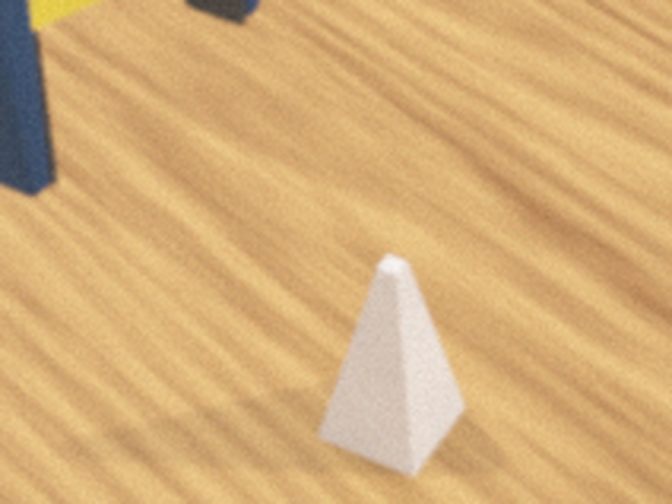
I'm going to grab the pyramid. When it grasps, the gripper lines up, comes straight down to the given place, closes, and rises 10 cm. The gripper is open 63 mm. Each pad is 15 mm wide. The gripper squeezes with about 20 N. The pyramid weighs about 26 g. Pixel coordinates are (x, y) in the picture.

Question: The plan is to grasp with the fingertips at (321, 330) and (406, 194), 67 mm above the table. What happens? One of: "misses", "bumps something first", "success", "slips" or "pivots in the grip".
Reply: misses
